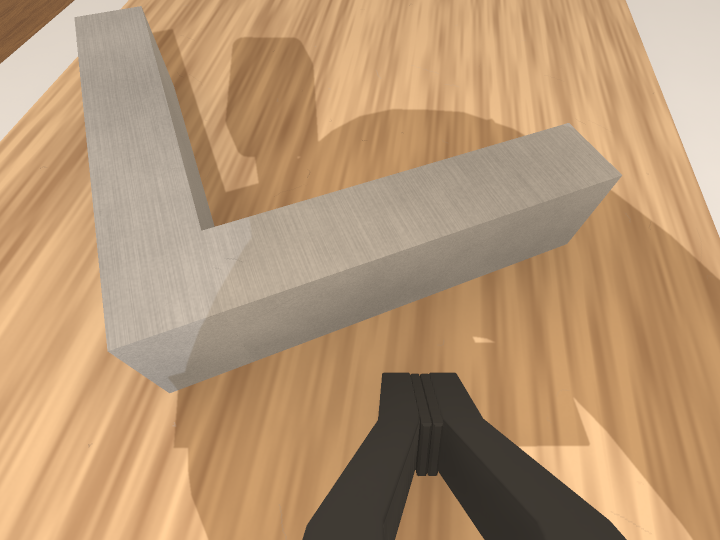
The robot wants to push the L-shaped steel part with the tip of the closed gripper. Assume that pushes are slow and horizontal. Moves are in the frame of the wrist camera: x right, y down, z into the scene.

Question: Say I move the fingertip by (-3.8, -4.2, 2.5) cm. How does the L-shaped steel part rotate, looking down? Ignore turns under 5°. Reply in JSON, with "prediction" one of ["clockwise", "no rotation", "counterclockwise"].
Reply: {"prediction": "no rotation"}
